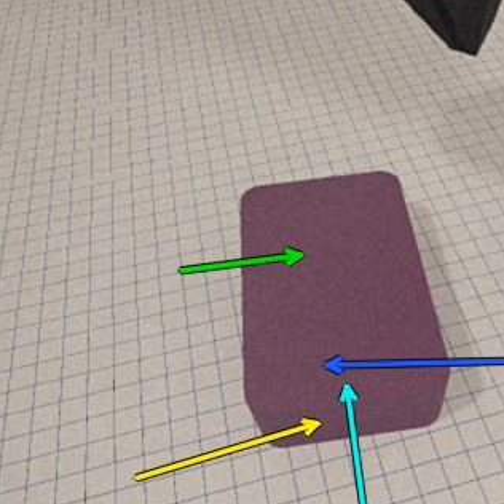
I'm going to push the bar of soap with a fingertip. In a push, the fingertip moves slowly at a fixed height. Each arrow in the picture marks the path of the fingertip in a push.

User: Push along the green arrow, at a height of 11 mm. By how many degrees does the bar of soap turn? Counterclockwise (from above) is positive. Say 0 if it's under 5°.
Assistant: -20

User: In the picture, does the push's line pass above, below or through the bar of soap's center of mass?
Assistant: Above it

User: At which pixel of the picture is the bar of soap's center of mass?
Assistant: [335, 297]

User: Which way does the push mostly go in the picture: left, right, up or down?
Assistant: right

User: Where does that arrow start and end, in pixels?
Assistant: From [181, 270] to [300, 255]
